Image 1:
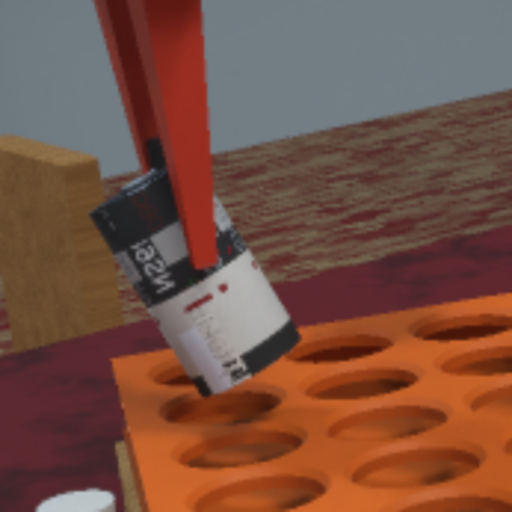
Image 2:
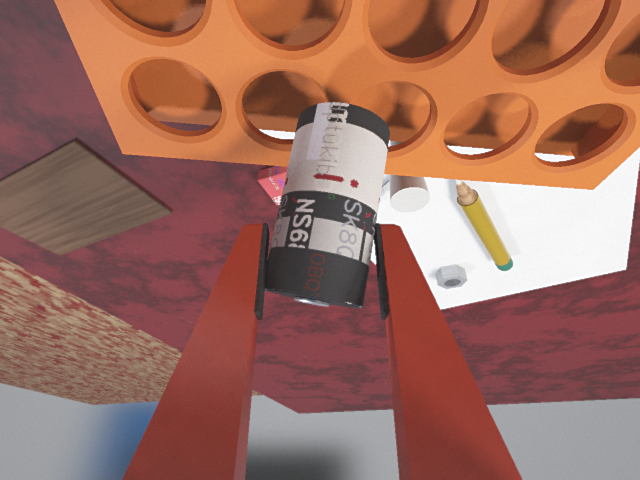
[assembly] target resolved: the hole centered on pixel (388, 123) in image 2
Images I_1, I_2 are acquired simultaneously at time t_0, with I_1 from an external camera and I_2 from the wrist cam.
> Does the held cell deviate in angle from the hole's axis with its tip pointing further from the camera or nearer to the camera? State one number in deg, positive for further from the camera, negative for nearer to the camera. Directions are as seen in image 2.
-19
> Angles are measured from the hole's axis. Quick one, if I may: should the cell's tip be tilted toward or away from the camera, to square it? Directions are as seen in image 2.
Away
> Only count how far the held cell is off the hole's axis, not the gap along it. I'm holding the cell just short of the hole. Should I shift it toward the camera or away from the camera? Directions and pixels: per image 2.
I should shift it away from the camera.
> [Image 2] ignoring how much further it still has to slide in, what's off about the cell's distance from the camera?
it's too close
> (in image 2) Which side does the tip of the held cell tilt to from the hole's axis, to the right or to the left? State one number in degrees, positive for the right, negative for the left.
14
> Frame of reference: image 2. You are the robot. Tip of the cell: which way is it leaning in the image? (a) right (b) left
a
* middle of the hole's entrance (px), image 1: [239, 444]
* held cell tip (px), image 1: [252, 367]
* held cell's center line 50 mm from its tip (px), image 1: [160, 217]
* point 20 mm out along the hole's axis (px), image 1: [229, 376]
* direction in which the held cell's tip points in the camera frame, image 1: [0.49, 0.85, 0.20]
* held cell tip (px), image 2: [343, 129]
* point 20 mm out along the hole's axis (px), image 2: [394, 159]
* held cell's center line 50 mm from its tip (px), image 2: [318, 266]
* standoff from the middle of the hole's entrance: 15.5 mm
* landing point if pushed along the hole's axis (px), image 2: [342, 101]
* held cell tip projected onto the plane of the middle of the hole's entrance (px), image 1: [259, 419]
